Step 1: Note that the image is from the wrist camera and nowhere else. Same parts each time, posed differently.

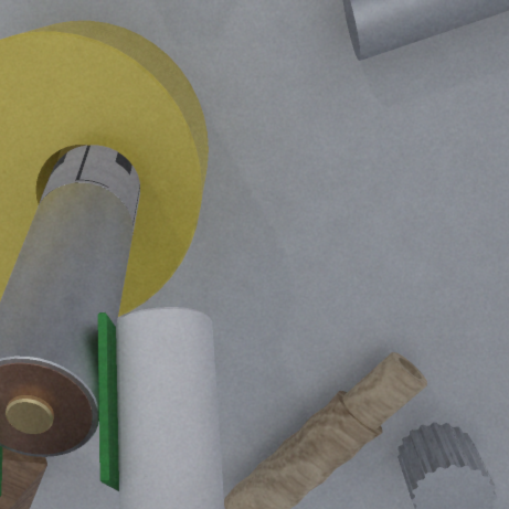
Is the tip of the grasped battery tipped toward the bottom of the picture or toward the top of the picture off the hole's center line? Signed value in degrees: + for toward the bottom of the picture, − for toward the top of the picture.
-12

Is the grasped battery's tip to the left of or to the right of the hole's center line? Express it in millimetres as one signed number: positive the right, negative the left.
3
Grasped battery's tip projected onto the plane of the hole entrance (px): (99, 180)

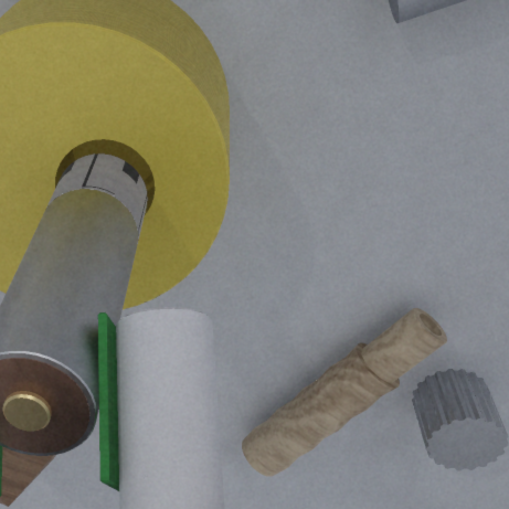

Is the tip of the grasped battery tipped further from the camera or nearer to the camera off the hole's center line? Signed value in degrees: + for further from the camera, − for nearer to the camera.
1
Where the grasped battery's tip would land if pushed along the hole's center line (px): (102, 195)

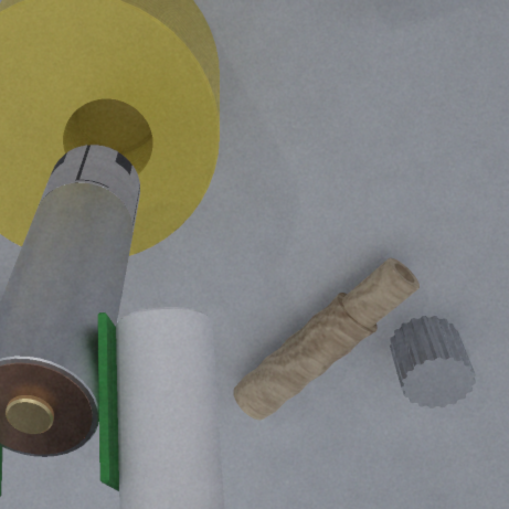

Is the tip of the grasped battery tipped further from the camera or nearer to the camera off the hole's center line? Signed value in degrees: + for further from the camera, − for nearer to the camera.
0

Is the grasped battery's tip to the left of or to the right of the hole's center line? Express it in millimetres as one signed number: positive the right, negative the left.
0
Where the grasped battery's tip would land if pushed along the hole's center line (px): (107, 143)

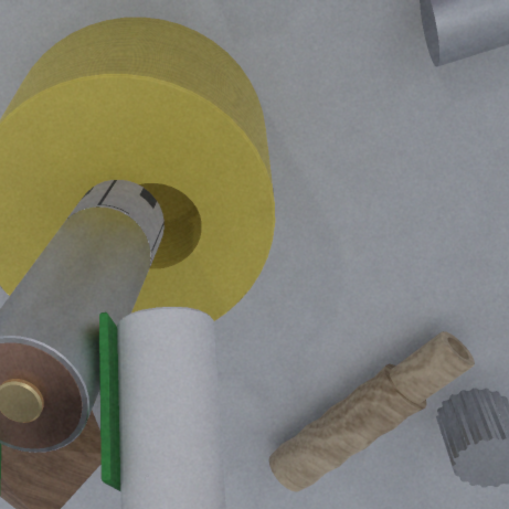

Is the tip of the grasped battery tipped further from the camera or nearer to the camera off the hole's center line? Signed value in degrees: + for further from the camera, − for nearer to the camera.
8

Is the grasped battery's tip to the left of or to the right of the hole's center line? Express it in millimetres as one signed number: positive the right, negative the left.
-7
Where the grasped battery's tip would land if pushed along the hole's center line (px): (120, 218)

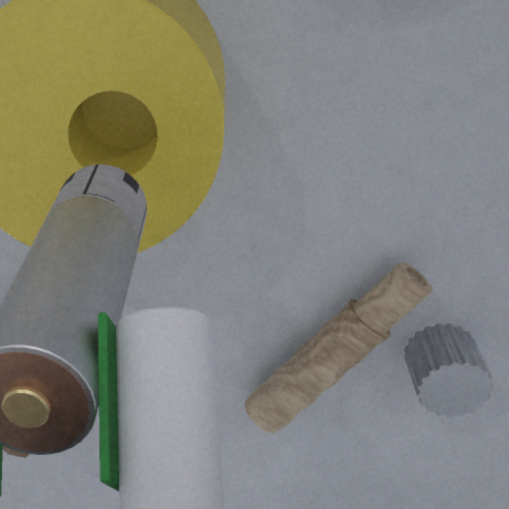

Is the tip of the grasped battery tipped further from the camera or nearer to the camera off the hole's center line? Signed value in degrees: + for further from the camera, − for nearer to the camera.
1

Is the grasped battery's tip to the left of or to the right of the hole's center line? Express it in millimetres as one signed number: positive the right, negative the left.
3
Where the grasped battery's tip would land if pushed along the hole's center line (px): (116, 165)

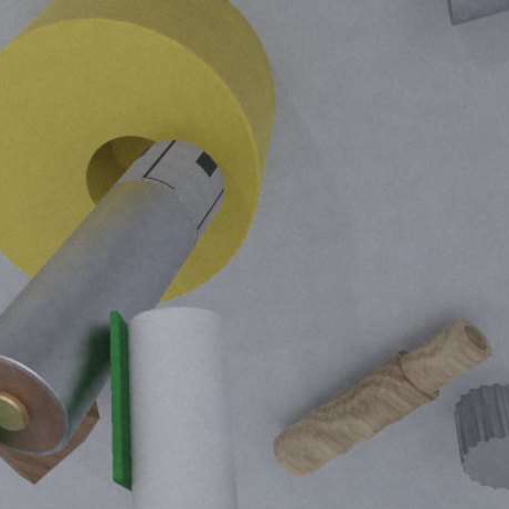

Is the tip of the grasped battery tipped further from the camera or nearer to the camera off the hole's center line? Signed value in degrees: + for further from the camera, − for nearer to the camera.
-5

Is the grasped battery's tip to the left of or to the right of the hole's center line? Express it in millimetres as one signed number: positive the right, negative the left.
8
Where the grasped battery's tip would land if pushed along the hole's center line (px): (181, 175)

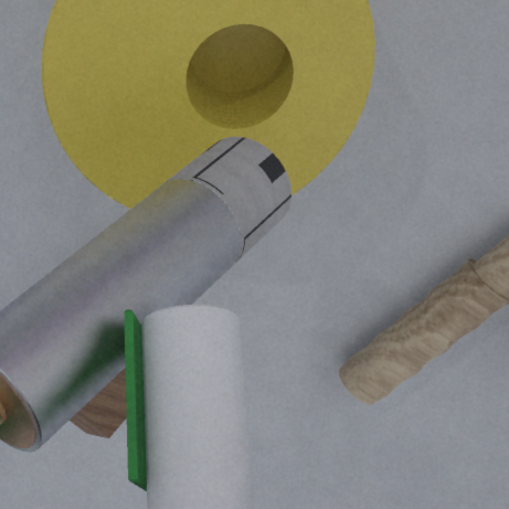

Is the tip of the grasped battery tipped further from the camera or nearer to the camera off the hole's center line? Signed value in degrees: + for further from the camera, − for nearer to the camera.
-2

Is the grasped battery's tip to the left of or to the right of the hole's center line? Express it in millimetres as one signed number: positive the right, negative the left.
0
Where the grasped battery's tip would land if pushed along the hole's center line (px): (243, 137)
